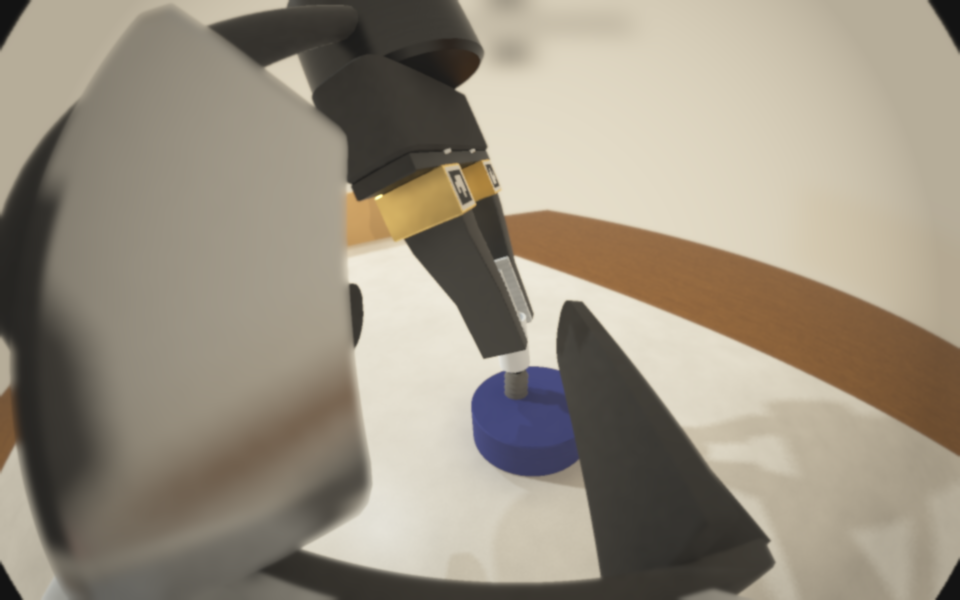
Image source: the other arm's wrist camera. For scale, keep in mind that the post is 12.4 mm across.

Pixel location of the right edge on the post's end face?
x=526, y=370
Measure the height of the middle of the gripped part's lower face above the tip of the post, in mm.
6
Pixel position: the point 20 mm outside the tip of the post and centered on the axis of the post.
x=517, y=336
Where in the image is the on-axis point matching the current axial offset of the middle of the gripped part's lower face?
x=516, y=360
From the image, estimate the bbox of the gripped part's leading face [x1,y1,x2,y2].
[500, 355, 530, 372]
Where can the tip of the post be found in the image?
x=516, y=370
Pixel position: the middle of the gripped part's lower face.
x=515, y=363
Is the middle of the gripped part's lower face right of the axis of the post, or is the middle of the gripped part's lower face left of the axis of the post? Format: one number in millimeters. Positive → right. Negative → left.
-1
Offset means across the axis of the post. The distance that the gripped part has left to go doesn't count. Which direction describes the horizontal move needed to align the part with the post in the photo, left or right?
Right
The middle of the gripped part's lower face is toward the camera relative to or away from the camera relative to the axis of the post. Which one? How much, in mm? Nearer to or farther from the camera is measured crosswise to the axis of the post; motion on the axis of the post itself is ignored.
3 mm toward
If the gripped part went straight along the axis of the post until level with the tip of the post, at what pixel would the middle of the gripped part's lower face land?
x=515, y=374
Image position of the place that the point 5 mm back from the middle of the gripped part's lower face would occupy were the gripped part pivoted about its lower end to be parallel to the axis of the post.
x=515, y=355
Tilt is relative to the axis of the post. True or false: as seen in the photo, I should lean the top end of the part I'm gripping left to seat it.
False
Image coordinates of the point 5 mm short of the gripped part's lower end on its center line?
x=514, y=355
